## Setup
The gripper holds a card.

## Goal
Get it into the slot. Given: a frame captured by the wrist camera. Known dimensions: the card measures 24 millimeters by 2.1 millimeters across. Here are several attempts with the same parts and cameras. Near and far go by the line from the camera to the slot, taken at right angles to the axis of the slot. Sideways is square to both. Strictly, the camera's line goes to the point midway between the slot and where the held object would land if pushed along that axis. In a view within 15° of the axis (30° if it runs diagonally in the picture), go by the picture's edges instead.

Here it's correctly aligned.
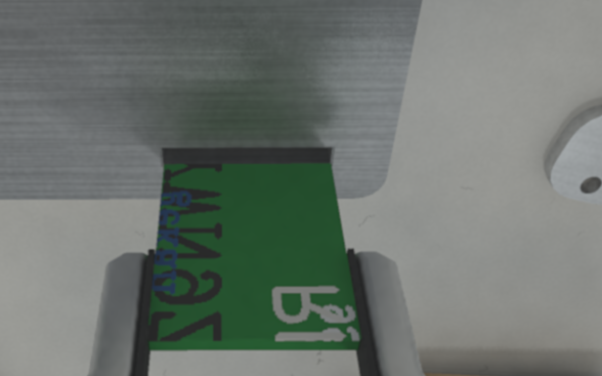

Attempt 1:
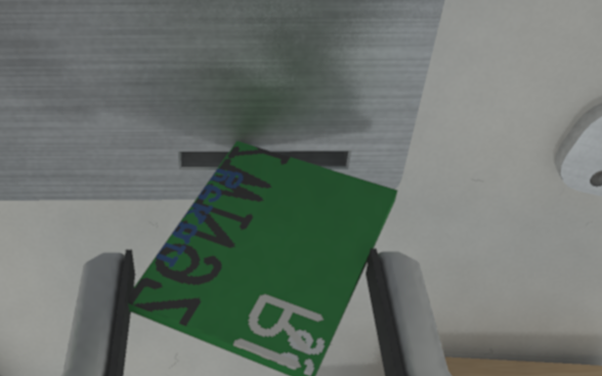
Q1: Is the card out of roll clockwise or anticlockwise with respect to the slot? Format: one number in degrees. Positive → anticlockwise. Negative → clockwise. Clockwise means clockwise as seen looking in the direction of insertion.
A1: 0
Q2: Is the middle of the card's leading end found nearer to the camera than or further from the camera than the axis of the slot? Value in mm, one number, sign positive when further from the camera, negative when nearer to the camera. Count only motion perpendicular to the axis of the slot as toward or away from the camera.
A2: -2
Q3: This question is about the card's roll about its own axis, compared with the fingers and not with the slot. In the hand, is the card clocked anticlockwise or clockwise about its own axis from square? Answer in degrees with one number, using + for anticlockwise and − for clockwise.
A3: 0
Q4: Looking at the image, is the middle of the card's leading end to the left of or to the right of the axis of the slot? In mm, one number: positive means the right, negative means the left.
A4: +7
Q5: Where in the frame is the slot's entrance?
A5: (264, 160)
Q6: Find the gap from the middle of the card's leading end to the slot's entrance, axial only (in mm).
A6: 5 mm

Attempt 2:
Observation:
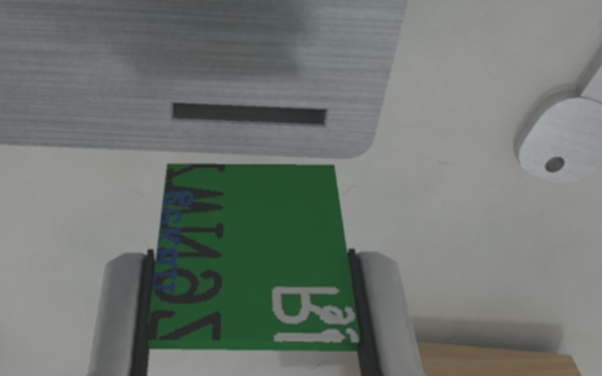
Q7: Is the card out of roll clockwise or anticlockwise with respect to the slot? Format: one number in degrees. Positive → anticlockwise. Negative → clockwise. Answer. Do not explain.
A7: +3
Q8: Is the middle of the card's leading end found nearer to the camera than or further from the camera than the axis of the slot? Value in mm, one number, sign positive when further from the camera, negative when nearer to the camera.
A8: -2
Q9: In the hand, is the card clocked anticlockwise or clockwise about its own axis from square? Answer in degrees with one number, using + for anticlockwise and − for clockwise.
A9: 0
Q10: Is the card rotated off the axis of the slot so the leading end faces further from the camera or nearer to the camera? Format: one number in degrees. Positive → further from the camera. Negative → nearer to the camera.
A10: 0
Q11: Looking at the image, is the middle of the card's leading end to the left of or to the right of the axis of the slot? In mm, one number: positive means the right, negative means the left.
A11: 0
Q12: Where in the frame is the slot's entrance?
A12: (249, 115)
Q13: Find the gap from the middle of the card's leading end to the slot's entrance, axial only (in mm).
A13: 16 mm

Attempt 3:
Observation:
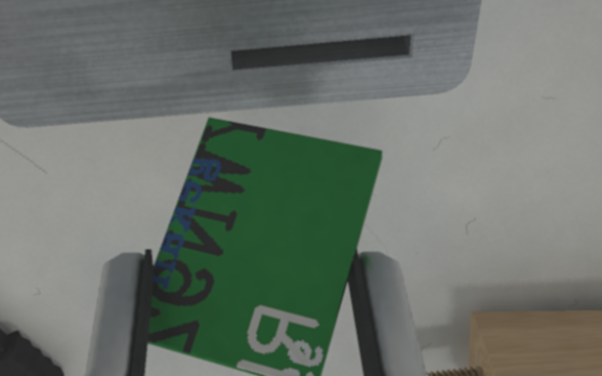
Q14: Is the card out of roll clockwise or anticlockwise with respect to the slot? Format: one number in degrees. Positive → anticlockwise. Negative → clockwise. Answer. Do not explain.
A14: +1
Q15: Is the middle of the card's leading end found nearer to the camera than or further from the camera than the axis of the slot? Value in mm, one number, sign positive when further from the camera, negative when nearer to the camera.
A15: +5
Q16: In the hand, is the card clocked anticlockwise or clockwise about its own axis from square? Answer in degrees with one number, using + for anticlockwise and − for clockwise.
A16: +10
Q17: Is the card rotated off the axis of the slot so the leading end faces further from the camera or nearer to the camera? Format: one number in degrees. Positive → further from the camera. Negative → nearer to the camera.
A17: -24
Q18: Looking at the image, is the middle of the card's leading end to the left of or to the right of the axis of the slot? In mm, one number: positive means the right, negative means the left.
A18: -5
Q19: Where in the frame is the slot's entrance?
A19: (320, 54)
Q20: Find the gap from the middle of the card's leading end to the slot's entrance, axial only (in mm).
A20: 11 mm

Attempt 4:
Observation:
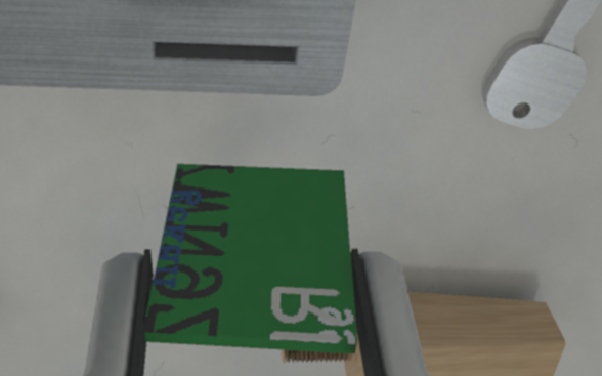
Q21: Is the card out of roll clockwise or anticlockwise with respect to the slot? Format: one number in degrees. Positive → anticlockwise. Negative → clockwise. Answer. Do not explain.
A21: +3
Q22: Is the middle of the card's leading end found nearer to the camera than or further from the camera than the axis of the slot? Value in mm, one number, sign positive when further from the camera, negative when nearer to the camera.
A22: +1
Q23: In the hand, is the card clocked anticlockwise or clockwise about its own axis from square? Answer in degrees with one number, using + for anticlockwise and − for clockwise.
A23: 0
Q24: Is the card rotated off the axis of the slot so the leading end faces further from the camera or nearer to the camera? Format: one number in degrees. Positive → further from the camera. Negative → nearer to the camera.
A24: +2
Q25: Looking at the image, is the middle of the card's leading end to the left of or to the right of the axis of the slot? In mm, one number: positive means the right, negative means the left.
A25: +5
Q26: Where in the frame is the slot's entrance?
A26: (225, 53)
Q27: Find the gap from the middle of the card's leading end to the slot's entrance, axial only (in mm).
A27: 32 mm

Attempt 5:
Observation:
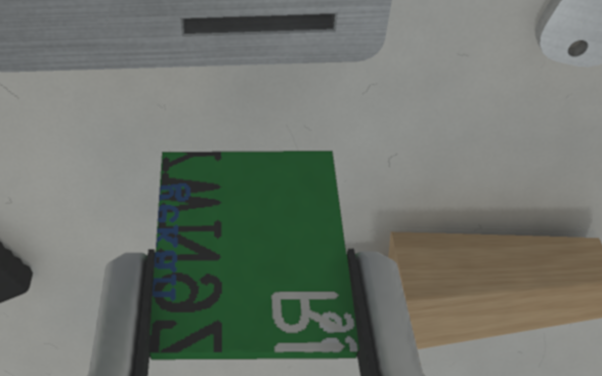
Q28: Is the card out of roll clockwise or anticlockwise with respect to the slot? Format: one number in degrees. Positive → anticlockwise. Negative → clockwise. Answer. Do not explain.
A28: -2
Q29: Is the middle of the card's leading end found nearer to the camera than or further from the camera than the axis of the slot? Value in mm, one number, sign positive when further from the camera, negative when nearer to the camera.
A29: +1
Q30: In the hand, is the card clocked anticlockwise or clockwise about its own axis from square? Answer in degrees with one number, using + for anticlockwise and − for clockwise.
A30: 0
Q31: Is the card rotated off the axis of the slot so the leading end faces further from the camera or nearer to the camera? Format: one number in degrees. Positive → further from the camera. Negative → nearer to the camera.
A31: 0
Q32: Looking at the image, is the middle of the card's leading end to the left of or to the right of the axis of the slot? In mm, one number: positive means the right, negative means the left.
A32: -3
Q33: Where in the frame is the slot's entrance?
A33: (258, 25)
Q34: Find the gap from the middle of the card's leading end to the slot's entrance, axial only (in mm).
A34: 29 mm

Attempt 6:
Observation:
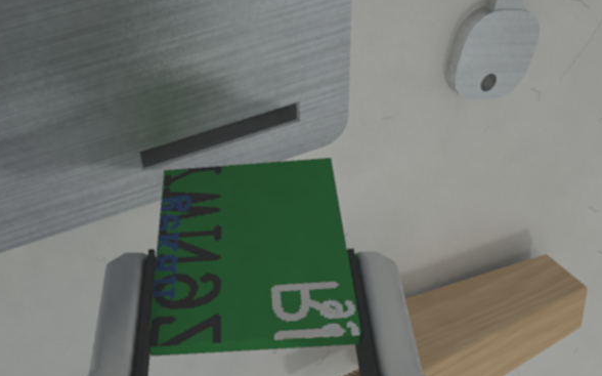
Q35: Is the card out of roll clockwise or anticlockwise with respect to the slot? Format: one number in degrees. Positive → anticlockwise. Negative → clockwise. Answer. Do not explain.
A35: 0
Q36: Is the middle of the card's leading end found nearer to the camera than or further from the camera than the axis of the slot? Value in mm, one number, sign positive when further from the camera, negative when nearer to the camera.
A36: +2
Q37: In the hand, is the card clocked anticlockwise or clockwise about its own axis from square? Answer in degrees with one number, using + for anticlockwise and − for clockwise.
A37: +5
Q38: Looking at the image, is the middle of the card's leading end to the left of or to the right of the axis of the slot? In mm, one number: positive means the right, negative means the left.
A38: 0
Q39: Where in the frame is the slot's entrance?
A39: (221, 136)
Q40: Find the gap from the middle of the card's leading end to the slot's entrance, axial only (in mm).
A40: 6 mm

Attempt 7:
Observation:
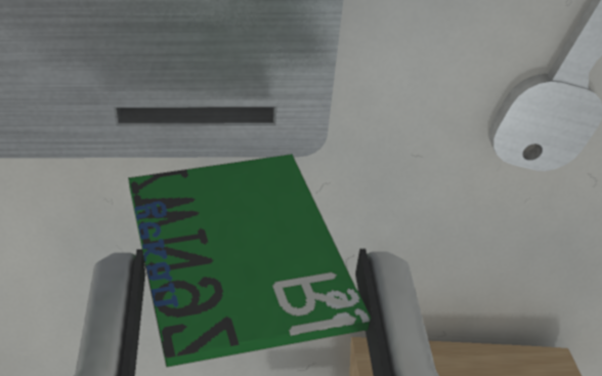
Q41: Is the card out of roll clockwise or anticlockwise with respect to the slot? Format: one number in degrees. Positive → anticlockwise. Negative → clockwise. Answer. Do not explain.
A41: 0
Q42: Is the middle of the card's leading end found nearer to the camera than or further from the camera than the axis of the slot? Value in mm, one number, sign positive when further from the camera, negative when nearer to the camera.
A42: 0
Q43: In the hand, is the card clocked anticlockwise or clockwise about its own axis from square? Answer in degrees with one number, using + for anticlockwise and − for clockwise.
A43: 0
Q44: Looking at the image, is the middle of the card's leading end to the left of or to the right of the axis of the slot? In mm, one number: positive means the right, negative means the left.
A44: +3
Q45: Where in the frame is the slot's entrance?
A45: (195, 116)
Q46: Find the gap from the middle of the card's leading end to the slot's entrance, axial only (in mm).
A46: 14 mm
